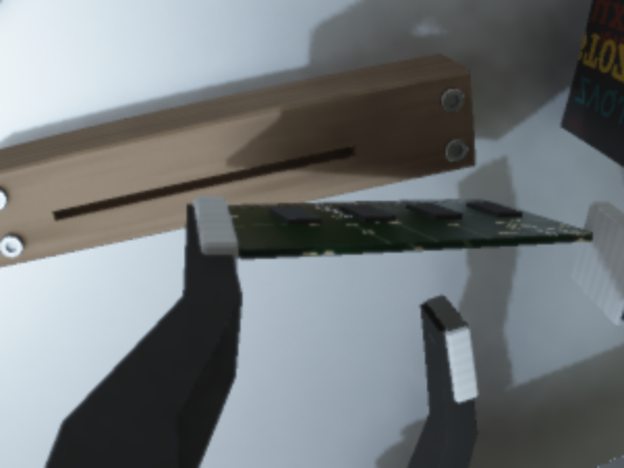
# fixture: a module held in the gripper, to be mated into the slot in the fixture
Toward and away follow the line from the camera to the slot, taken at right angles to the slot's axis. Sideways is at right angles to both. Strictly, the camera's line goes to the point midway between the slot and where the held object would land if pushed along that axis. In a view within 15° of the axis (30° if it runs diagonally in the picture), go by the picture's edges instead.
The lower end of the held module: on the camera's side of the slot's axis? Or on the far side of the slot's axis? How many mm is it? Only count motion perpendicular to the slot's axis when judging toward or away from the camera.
13 mm to the far side

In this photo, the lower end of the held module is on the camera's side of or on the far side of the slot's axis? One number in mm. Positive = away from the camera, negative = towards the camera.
13

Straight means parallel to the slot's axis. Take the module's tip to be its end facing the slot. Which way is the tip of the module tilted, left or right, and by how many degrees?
Left, 12 degrees

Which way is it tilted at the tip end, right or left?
left

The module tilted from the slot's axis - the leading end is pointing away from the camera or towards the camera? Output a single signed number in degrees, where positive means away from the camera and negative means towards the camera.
9

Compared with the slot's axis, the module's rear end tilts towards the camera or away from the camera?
Towards

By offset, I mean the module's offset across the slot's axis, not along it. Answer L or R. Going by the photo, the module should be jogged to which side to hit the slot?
L

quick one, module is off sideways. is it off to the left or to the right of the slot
to the right

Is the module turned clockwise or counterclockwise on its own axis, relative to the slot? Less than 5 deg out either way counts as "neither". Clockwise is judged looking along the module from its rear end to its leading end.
Clockwise

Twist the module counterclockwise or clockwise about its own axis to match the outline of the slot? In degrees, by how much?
13 deg counterclockwise

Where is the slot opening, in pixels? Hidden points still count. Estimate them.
[204, 183]

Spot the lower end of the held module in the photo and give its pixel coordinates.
[350, 205]

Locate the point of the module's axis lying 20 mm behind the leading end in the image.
[393, 224]

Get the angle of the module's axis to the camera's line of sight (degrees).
25

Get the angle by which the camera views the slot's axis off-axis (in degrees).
22

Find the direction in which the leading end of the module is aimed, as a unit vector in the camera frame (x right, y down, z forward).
[-0.11, -0.21, 0.97]

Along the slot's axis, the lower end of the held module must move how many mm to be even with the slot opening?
10 mm
